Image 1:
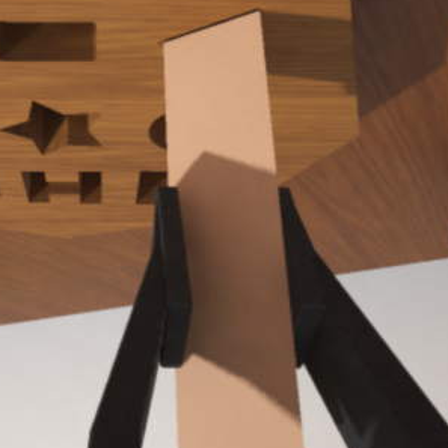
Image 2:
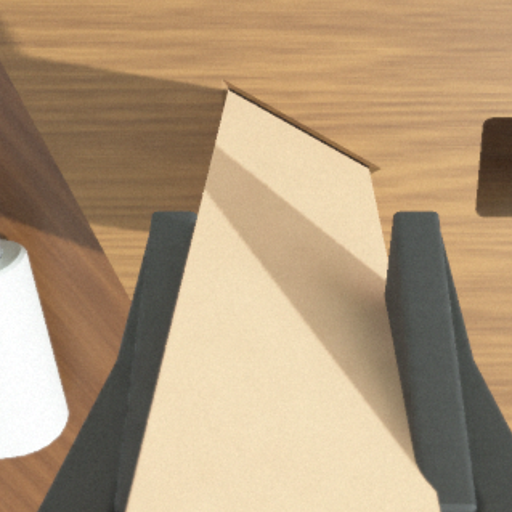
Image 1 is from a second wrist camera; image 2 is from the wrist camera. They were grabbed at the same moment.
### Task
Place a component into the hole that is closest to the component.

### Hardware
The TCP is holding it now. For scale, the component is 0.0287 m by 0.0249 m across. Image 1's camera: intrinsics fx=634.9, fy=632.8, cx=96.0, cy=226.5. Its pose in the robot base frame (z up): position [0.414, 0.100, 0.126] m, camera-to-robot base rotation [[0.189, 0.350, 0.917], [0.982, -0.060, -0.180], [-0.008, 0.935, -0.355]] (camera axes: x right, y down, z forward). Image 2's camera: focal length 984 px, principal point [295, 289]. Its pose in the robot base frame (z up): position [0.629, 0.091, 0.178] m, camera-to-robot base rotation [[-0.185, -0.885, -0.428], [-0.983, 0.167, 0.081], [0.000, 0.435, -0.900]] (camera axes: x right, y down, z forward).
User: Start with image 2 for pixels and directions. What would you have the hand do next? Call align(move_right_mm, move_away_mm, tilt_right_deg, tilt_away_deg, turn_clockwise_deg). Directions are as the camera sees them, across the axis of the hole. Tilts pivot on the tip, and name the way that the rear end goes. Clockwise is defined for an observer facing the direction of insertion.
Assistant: align(0.0, -0.1, 0, 0, 0)
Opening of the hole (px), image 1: [219, 43]
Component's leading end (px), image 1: [219, 43]
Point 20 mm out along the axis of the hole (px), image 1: [224, 101]
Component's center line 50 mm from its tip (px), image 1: [231, 199]
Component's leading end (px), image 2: [276, 169]
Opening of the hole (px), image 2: [276, 168]
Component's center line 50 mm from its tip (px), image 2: [270, 290]
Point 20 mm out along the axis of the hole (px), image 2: [274, 208]
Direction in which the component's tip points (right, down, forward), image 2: [0.00, -0.44, 0.90]
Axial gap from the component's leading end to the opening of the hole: 0.2 mm
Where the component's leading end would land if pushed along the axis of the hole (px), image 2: [276, 168]
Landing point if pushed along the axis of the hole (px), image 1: [219, 43]
